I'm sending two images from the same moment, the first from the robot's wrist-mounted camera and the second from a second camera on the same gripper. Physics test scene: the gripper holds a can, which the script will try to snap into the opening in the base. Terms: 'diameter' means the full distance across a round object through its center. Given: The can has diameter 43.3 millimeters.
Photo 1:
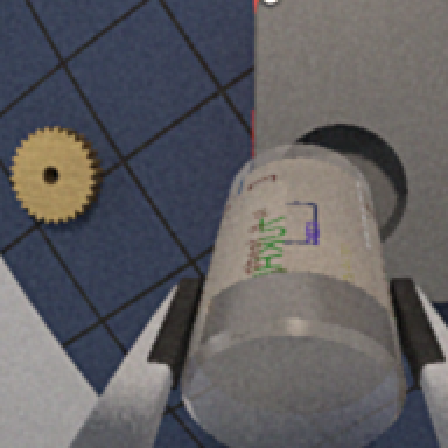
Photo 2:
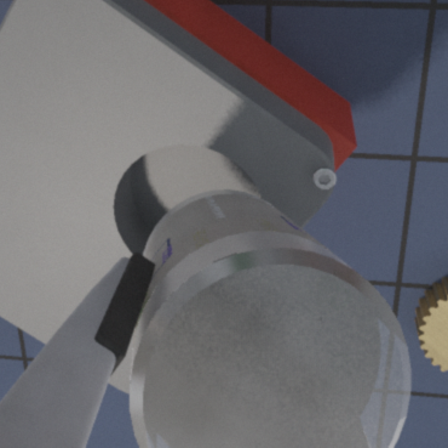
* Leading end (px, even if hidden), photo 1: x=300, y=206
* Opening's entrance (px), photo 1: x=340, y=192
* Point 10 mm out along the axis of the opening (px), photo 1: x=343, y=195
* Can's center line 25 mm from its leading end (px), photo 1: x=298, y=254
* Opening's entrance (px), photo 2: x=188, y=216
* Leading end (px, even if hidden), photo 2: x=222, y=268
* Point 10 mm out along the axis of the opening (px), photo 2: x=181, y=233
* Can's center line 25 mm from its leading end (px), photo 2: x=234, y=295
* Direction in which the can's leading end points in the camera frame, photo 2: [-0.13, -0.07, 0.99]
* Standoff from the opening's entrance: 17.7 mm
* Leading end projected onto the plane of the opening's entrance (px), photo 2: x=230, y=235
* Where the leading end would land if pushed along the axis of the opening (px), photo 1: x=300, y=200

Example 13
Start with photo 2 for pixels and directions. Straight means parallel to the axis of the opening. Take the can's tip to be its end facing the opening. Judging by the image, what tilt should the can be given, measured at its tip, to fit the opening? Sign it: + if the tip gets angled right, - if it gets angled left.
8°

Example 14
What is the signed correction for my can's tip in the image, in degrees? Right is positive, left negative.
8°

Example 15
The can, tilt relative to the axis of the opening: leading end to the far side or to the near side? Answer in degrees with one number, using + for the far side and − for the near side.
22

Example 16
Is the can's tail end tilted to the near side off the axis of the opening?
Yes

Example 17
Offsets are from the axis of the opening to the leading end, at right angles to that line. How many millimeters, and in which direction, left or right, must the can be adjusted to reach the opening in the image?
13.7 mm, left

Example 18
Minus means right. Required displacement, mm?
13.7 mm

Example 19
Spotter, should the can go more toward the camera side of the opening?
Yes

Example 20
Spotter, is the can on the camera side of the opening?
No
